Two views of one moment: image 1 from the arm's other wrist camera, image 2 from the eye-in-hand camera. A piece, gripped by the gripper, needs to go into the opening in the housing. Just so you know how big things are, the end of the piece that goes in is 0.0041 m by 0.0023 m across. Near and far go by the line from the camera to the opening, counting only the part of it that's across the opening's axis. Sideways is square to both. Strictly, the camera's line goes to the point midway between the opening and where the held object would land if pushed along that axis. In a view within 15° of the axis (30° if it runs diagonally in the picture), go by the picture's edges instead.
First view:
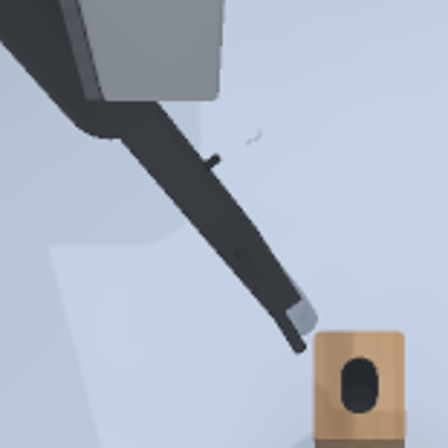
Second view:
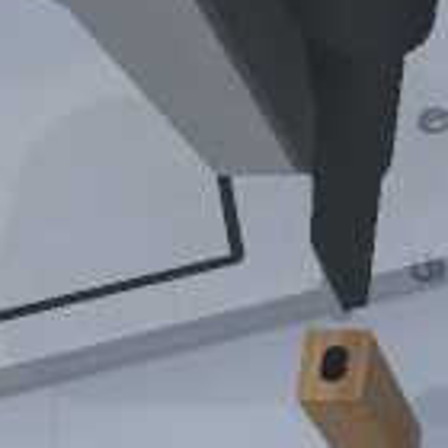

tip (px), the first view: (298, 313)
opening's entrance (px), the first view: (359, 385)
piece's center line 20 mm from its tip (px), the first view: (168, 154)
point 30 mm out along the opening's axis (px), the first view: (358, 201)
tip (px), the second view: (337, 305)
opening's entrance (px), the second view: (334, 363)
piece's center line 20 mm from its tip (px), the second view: (344, 188)
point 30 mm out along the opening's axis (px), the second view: (215, 163)
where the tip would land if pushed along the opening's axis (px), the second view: (372, 370)
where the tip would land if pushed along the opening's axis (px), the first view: (304, 374)
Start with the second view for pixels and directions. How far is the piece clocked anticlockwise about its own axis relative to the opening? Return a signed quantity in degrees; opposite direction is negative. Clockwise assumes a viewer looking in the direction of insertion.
30
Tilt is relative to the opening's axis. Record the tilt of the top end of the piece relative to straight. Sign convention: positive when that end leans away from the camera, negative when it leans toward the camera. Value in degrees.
-16°
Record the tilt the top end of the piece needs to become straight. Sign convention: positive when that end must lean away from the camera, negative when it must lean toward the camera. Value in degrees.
16°
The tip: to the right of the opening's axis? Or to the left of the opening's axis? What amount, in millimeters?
3.2 mm right
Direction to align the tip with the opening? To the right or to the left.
left
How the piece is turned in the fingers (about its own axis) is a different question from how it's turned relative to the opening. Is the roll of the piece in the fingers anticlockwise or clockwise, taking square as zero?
anticlockwise
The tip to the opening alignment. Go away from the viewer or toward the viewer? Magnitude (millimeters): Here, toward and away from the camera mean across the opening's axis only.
3.1 mm away
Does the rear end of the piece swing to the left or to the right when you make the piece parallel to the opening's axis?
left
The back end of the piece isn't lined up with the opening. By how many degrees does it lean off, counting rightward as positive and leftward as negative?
+14°
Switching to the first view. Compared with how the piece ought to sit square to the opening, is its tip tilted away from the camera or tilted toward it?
Toward it
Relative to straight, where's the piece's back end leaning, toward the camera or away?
It's leaning away from the camera.
